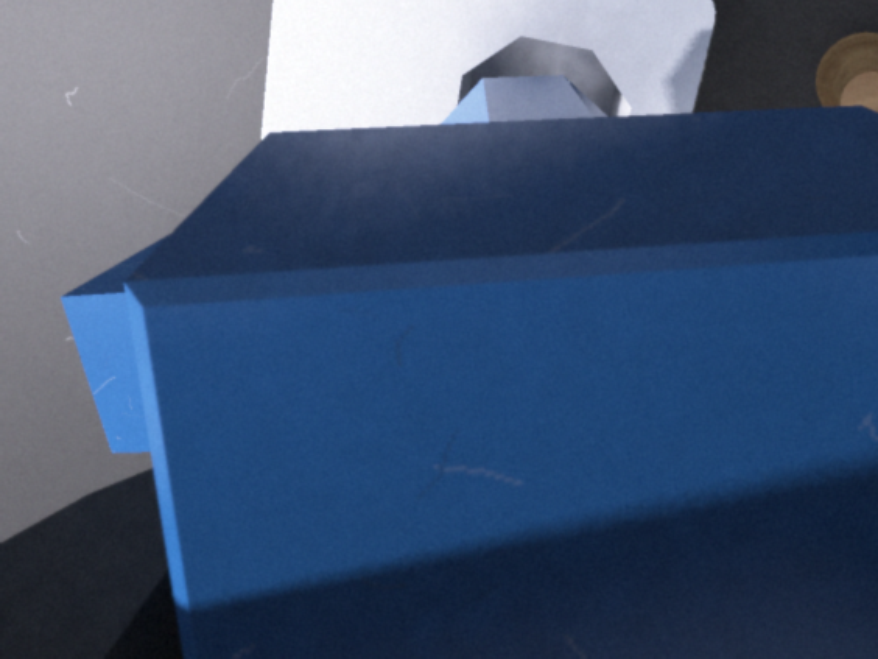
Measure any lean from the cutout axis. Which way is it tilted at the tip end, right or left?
left
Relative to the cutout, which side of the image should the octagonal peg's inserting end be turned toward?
Right
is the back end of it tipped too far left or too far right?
right
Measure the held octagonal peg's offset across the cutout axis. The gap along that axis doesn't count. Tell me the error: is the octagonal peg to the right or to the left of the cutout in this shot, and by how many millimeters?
To the left, 1.8 millimeters
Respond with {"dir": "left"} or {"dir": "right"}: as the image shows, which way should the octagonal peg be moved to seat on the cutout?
{"dir": "right"}
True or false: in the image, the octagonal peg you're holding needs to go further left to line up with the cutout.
False
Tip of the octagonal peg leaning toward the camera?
No
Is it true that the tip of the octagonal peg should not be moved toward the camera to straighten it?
No
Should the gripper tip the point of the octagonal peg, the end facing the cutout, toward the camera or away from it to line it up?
Toward the camera
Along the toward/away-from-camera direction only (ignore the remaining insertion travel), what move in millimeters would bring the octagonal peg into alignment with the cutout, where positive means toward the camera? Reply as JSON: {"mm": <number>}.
{"mm": 1.2}
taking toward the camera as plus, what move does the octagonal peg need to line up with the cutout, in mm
+1.2 mm
